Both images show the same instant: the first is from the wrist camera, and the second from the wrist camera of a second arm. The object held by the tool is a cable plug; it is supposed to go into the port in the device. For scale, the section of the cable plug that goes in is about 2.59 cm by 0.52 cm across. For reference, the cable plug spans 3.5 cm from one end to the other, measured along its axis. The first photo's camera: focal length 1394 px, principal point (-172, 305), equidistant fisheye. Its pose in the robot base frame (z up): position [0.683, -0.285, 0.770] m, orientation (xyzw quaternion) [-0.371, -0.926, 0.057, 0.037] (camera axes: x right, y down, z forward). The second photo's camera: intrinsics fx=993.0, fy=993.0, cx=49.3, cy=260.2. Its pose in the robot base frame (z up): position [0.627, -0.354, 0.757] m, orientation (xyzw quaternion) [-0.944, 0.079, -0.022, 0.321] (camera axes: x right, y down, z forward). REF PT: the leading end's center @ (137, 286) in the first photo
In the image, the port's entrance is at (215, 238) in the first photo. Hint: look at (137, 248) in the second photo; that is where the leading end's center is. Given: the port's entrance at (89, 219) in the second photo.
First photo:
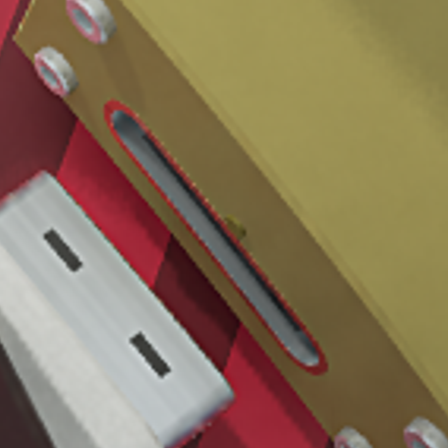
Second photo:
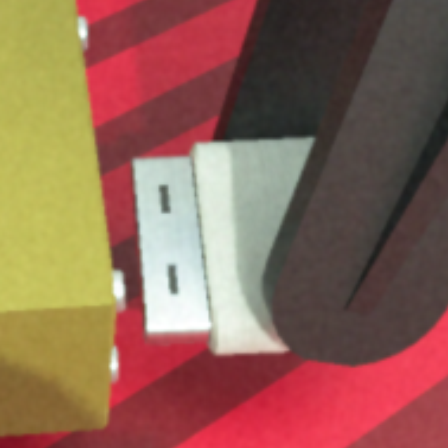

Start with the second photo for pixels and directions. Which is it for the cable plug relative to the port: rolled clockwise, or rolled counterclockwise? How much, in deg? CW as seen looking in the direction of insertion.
12 degrees counterclockwise
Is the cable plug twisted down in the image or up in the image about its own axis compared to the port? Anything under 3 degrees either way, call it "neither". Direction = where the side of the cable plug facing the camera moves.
Down
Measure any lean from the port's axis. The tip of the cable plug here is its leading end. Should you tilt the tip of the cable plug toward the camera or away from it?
toward
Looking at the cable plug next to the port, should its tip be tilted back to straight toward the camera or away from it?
Its tip should be tilted back toward the camera.
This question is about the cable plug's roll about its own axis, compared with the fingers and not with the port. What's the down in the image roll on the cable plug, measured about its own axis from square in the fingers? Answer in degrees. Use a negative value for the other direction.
30
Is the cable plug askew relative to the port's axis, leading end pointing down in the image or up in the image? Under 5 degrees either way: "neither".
neither
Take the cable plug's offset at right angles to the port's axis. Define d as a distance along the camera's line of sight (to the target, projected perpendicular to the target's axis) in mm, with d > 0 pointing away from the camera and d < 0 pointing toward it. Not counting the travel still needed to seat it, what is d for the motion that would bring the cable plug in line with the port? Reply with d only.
-4
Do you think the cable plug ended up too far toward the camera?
No
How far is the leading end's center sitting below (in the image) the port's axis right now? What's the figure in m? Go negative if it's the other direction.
0.004
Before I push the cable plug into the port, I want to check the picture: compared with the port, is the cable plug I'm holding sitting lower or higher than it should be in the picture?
lower
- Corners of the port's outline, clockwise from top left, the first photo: (122, 103), (326, 361), (301, 367), (106, 121)
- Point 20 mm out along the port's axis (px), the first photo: (31, 390)
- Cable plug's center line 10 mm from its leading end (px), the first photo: (45, 355)
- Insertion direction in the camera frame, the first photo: [0.78, -0.61, 0.10]
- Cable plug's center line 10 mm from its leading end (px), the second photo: (215, 245)
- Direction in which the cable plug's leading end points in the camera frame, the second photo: [-1.00, 0.05, 0.01]
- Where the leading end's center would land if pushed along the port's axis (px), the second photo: (89, 251)
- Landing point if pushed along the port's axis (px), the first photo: (190, 241)
